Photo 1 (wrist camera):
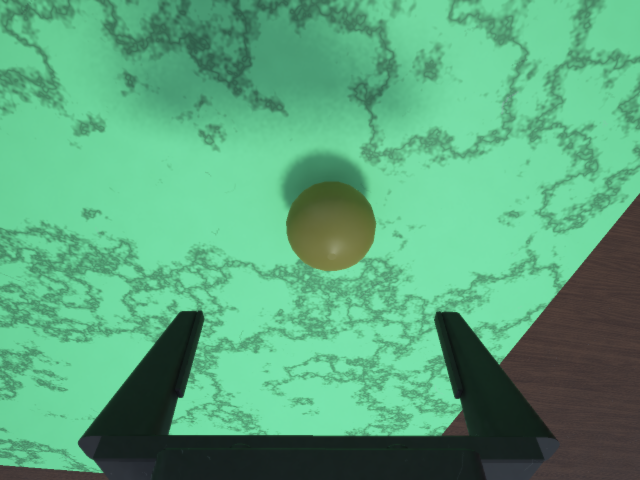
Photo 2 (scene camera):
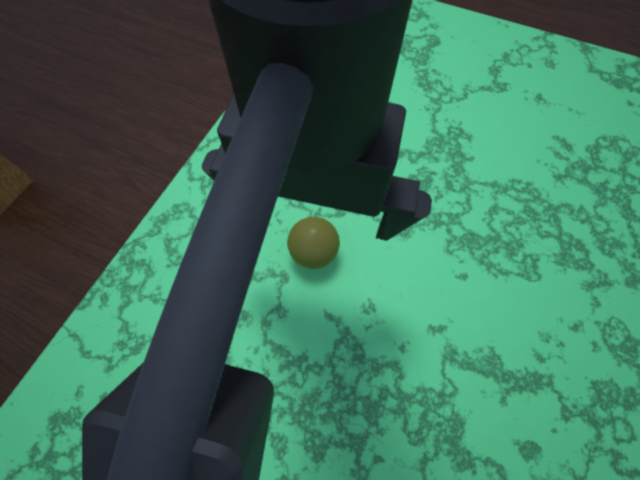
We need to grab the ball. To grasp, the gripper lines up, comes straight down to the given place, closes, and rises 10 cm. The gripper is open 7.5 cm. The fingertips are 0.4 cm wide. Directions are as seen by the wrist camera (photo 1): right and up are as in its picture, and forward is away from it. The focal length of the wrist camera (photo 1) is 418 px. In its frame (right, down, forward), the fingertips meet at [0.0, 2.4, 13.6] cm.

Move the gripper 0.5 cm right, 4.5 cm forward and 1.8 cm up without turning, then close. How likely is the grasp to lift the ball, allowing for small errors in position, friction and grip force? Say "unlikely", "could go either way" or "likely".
unlikely
